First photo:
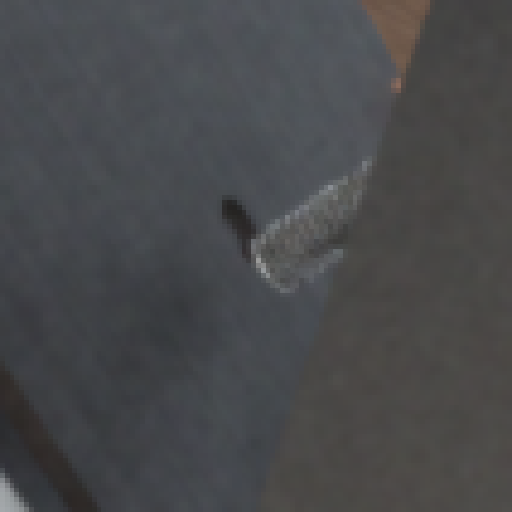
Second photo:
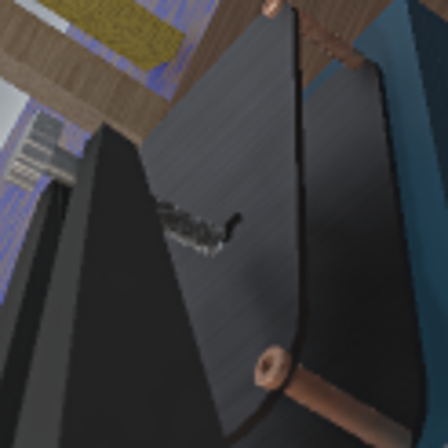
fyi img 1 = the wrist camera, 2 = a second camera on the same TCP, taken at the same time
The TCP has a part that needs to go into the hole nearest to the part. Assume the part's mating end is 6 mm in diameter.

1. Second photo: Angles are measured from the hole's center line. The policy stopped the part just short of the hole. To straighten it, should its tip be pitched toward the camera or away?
Its tip should be pitched away from the camera.
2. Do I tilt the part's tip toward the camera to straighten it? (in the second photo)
No.
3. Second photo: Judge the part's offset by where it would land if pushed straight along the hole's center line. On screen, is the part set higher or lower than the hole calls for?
lower
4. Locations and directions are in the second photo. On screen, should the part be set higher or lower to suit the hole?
higher
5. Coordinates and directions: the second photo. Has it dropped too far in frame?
Yes
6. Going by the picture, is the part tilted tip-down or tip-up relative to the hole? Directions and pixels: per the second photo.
tip-up
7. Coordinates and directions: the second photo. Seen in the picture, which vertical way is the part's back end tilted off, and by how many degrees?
Down, 4.8°
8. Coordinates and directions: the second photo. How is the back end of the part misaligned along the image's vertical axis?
Tilted down
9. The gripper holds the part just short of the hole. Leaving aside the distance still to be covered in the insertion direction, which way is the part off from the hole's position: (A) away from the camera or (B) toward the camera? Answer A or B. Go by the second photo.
B
